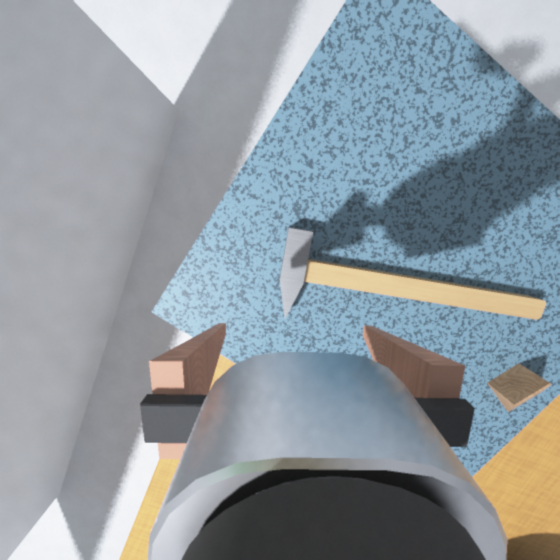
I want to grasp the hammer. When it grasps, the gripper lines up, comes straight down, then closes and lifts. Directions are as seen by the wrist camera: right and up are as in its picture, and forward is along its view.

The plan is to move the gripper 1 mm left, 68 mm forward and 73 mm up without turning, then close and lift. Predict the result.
It's held firmly, and lifts cleanly.

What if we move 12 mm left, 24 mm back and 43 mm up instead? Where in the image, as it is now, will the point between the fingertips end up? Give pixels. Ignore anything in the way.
(274, 256)

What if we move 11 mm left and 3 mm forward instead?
(277, 328)

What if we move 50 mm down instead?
(294, 412)

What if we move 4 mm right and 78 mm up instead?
(300, 202)

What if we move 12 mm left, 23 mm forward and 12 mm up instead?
(275, 306)

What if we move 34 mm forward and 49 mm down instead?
(292, 387)

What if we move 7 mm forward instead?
(294, 327)

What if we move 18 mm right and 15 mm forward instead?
(320, 325)
